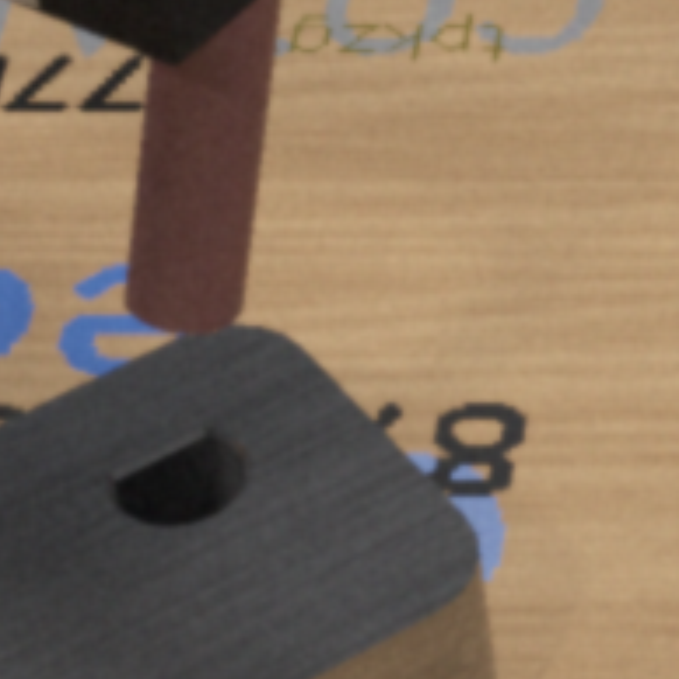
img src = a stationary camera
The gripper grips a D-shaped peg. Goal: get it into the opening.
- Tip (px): (182, 300)
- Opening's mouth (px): (179, 475)
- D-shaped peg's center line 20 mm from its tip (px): (211, 55)
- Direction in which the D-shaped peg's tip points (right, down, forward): [-0.16, 0.85, 0.50]
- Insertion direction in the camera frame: [0.05, 0.79, 0.61]
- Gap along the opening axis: 21.6 mm
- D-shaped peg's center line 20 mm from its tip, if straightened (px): (140, 74)
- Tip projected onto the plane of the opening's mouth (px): (224, 524)
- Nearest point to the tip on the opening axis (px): (136, 252)
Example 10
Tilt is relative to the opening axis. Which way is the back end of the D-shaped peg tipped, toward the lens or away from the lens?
Away from the lens
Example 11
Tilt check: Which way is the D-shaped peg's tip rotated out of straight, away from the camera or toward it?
The tip is rotated 4° toward the camera.
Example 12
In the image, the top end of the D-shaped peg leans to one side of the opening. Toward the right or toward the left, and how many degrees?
Toward the right, 14°
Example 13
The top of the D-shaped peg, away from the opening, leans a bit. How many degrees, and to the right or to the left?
14° to the right
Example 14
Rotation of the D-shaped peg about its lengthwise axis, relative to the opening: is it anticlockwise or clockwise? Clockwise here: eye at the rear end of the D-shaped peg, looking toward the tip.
Anticlockwise
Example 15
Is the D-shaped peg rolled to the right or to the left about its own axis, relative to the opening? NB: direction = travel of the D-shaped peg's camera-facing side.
Right
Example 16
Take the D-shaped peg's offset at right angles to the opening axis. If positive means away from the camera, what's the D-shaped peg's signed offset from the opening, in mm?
-6.0 mm
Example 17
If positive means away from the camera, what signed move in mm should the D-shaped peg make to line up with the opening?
+6.0 mm
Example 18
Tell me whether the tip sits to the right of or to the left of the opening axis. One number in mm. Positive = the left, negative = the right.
-2.5
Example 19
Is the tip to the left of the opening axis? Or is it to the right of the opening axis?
Right
